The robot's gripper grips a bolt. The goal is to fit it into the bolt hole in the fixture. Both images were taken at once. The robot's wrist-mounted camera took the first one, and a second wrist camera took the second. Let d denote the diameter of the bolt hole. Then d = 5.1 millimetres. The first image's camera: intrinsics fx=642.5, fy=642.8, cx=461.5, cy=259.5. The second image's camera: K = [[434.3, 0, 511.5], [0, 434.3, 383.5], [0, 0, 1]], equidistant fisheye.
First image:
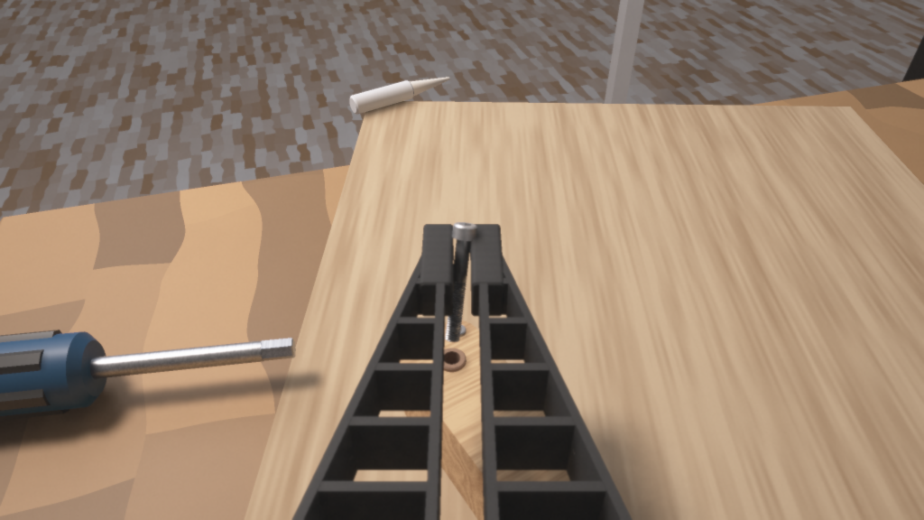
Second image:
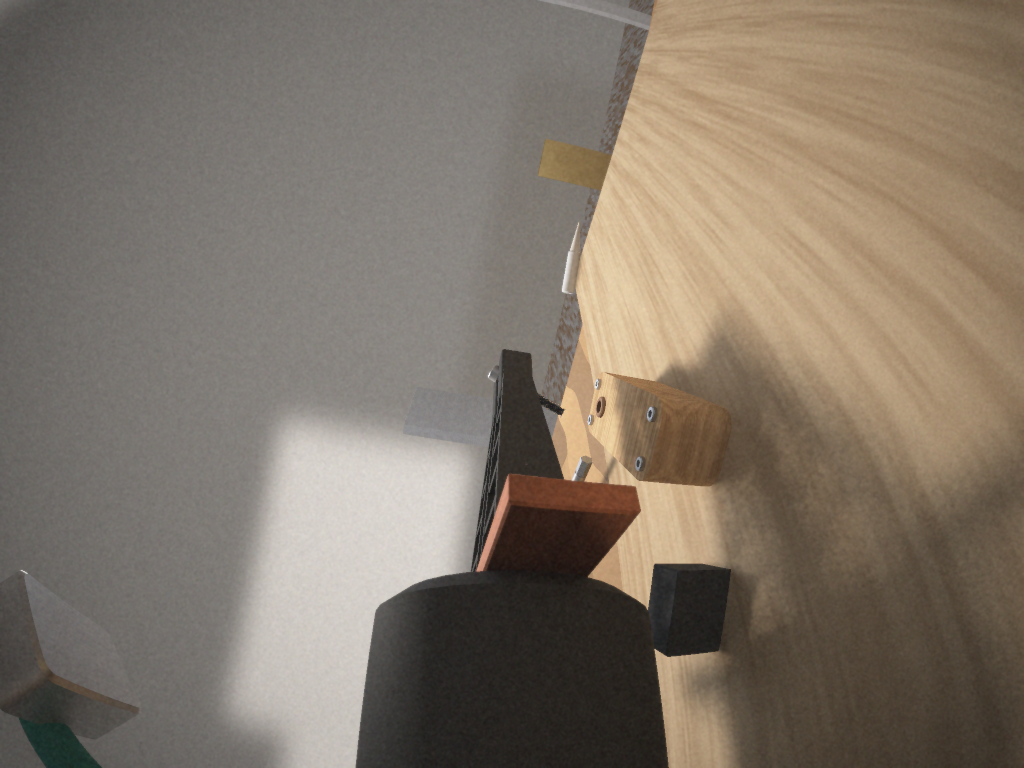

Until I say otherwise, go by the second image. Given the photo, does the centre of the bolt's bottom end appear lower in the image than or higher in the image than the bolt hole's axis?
Lower

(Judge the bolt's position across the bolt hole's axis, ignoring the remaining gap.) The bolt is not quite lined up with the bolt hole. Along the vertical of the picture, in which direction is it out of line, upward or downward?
Downward

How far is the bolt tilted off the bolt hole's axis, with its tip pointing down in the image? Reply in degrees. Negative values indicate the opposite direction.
22

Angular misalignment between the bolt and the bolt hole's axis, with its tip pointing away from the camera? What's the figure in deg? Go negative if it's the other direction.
-15

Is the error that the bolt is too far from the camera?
No
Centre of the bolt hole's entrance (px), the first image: (451, 357)
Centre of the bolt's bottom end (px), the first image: (452, 339)
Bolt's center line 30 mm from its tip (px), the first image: (464, 231)
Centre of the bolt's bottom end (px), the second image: (563, 413)
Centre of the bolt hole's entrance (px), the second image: (598, 406)
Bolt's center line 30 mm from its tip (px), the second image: (495, 373)
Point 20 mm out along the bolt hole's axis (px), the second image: (550, 399)
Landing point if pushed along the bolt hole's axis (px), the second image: (601, 418)
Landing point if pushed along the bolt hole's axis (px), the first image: (453, 377)
